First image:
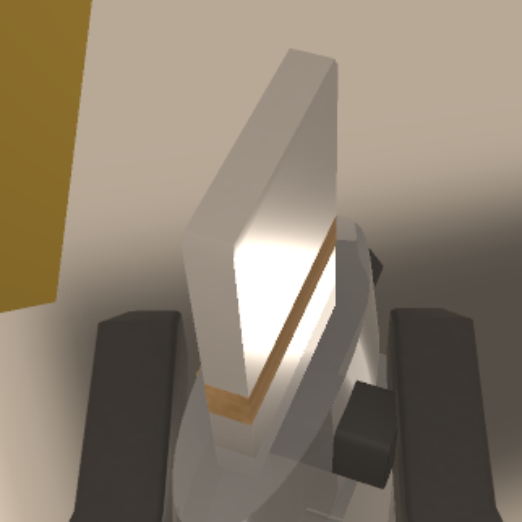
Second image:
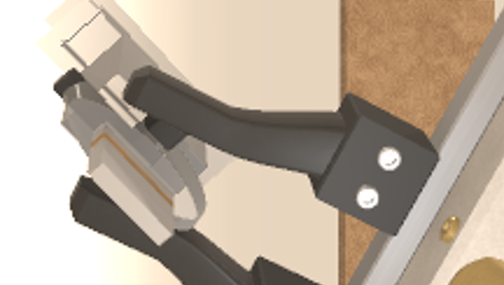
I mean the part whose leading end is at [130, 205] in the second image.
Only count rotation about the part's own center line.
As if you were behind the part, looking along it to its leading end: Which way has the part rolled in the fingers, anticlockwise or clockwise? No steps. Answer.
Anticlockwise

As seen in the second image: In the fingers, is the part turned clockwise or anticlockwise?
Clockwise

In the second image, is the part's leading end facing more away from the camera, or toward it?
Toward
